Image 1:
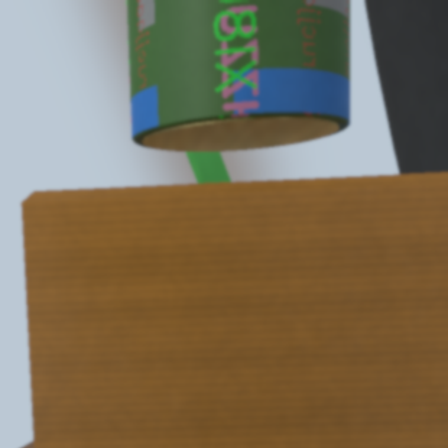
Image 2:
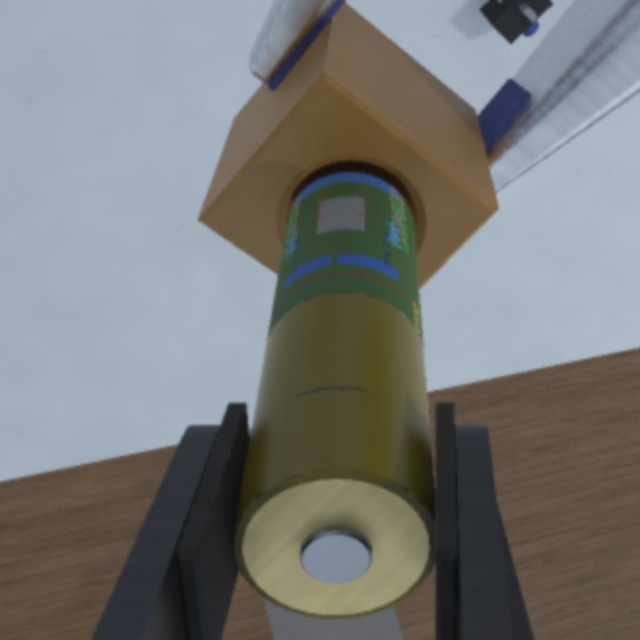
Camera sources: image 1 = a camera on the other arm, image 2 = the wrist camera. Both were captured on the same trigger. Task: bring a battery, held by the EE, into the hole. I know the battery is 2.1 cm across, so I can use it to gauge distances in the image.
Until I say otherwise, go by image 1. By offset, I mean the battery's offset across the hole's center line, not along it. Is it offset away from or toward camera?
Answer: Toward

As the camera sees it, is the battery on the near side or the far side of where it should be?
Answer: the near side

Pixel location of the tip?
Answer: (238, 137)

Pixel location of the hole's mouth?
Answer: (224, 199)

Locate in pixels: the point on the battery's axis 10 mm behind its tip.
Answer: (236, 31)

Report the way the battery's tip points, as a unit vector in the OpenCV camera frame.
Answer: [0.04, 0.99, 0.12]

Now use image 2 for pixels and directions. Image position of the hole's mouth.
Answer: (351, 224)

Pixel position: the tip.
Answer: (350, 229)

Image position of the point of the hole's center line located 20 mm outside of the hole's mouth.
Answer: (348, 284)

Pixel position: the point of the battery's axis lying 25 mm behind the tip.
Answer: (347, 311)

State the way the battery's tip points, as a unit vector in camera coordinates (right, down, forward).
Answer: [-0.06, -0.47, 0.88]

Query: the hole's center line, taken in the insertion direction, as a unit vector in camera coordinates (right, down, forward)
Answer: [-0.05, -0.47, 0.88]

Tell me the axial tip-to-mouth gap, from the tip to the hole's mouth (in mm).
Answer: 6

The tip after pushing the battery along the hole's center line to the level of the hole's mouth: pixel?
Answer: (351, 213)

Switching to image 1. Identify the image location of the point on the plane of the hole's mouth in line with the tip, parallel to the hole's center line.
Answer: (239, 197)
